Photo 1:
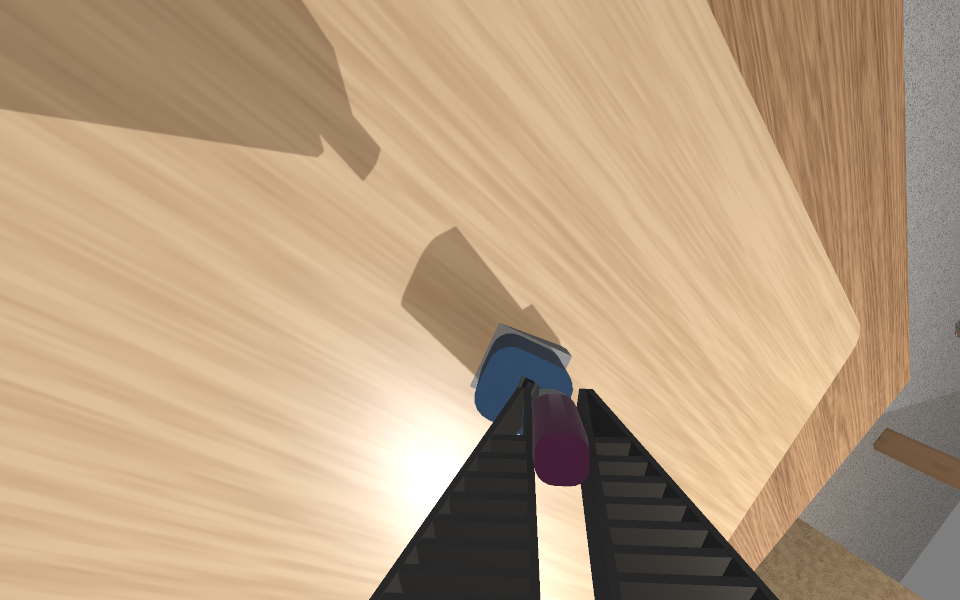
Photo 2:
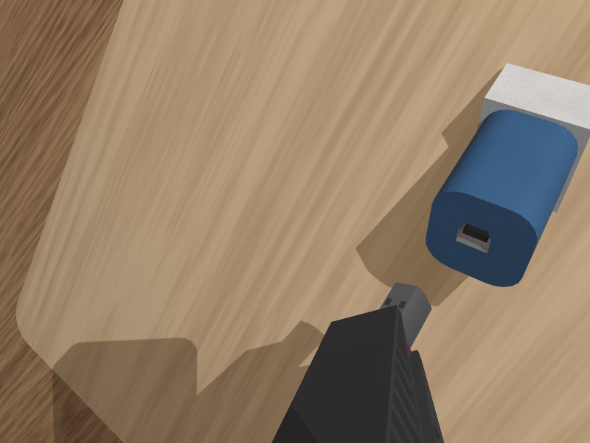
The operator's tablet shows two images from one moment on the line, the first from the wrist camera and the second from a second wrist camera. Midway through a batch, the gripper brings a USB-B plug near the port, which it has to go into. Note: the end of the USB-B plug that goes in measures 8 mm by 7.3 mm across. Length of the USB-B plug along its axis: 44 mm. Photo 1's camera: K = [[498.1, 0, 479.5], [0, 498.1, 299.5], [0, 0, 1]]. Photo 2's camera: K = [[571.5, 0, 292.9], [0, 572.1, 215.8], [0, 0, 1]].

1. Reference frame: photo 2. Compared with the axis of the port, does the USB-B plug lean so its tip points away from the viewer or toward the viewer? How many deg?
Toward, 3 deg
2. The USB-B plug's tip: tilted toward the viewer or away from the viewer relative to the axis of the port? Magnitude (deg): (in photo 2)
Toward, 3 deg
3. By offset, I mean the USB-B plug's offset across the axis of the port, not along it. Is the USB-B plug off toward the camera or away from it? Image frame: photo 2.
toward
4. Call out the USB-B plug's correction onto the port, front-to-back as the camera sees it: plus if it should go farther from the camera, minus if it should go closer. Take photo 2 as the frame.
+3 mm
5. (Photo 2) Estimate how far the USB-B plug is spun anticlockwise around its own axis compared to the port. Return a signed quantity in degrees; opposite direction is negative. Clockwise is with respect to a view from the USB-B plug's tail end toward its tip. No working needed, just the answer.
24
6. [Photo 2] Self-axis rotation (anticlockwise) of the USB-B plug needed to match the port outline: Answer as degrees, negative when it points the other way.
-24
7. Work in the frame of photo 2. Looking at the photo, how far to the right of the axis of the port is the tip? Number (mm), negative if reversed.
-6
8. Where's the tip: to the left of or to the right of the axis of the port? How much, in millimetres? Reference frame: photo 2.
Left, 6 mm
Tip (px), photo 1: (552, 403)
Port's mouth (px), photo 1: (527, 392)
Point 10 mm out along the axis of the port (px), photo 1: (528, 400)
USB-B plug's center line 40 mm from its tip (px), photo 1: (560, 452)
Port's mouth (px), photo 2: (473, 237)
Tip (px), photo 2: (411, 294)
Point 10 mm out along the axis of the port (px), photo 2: (458, 265)
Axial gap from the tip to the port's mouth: 26 mm
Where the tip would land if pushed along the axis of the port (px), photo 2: (455, 218)
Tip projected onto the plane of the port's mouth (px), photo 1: (545, 382)
